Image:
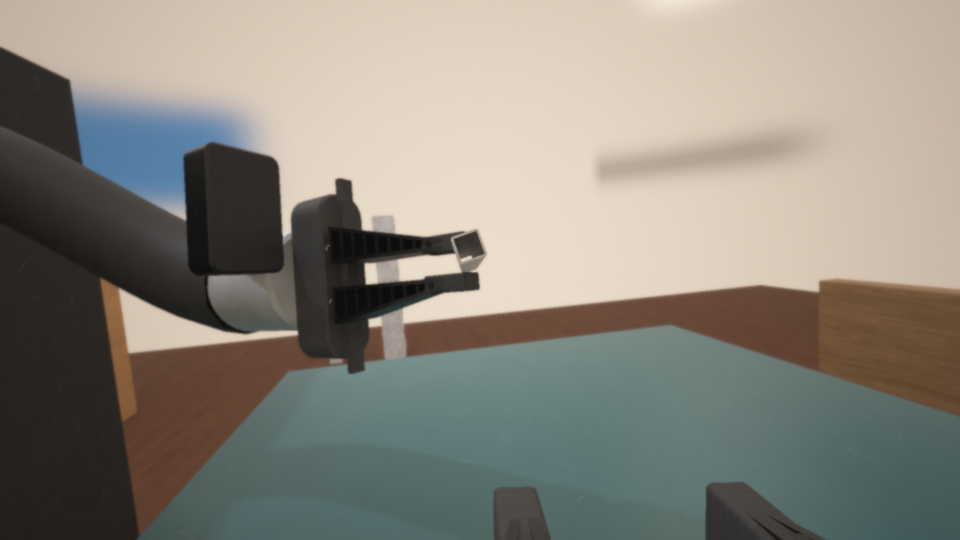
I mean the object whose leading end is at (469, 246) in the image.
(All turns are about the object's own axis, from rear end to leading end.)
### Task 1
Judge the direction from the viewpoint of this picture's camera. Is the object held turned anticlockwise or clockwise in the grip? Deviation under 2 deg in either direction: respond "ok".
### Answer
anticlockwise
